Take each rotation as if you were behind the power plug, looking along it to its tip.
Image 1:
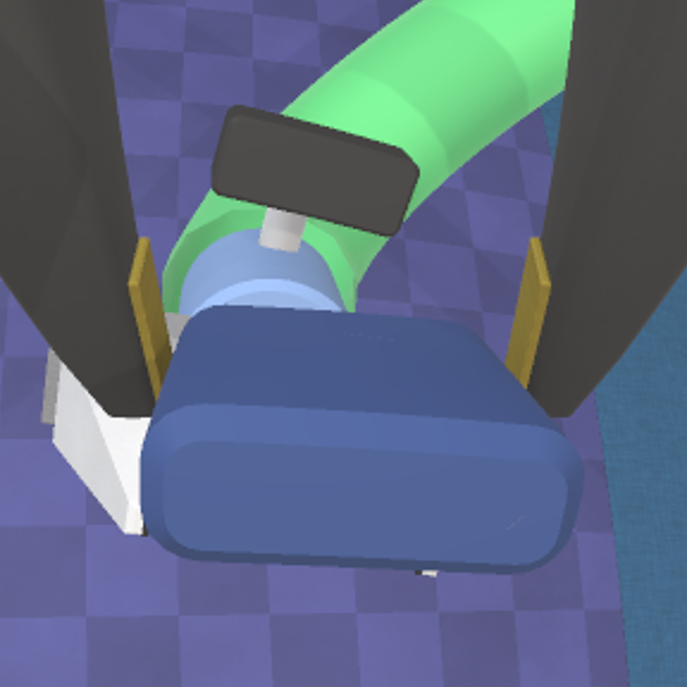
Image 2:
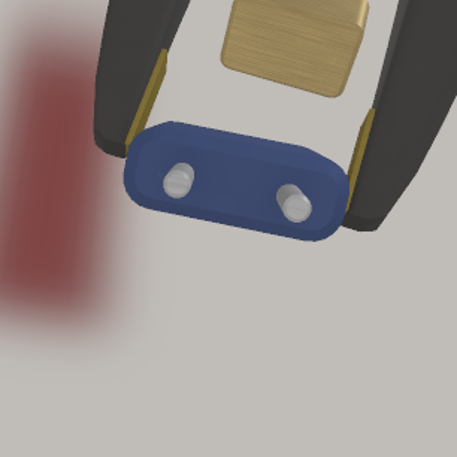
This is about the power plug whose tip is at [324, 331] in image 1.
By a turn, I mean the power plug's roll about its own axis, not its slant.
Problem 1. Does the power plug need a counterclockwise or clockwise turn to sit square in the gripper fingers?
counterclockwise

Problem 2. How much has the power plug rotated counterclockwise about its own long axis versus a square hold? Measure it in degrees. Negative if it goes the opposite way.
-5
